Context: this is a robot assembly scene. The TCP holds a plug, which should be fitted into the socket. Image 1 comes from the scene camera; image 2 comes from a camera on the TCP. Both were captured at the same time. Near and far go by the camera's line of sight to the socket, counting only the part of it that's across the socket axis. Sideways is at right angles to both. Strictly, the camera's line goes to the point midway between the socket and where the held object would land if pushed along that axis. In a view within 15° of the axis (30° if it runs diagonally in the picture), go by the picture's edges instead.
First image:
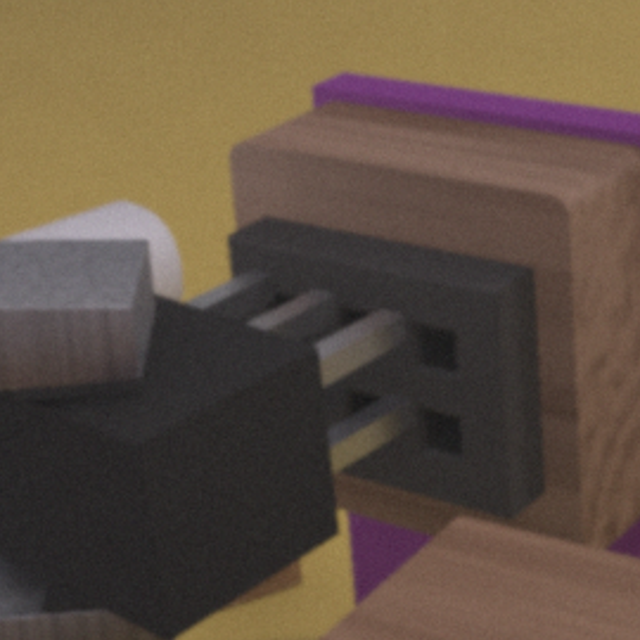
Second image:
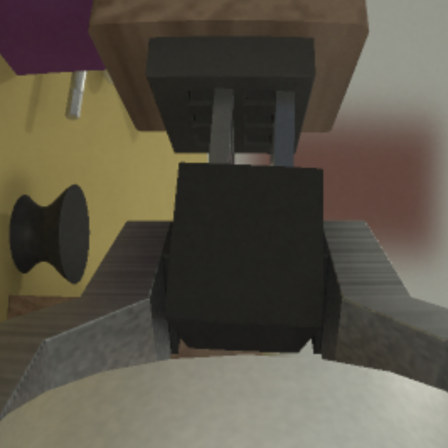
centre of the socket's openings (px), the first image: (363, 375)
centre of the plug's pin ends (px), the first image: (331, 345)
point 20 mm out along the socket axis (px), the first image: (268, 437)
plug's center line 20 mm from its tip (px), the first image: (219, 406)
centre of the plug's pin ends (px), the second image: (253, 124)
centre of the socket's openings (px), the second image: (232, 121)
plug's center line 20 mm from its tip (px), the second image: (249, 209)
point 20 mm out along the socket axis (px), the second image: (231, 206)
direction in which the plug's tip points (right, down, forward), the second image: [0.05, -0.95, 0.30]
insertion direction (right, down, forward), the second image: [0.01, -0.98, 0.17]
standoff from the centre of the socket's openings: 2.3 mm
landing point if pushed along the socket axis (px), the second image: (253, 115)
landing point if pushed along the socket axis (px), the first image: (341, 339)
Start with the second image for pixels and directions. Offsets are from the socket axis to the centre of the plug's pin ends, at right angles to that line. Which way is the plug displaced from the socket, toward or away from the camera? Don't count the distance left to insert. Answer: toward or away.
toward
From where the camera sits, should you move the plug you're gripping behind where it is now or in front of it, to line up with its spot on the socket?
Behind
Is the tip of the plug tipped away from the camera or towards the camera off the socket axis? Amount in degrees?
7° away
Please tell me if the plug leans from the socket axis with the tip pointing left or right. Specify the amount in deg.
2° right
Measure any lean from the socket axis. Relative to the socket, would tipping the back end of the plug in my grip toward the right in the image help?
Yes
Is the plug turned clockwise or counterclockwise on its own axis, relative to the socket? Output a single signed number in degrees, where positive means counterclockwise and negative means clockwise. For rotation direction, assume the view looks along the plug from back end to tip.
0
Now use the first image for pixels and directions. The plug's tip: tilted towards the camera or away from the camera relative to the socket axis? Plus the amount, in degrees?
7° towards
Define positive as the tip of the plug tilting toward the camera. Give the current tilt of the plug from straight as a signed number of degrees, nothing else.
7
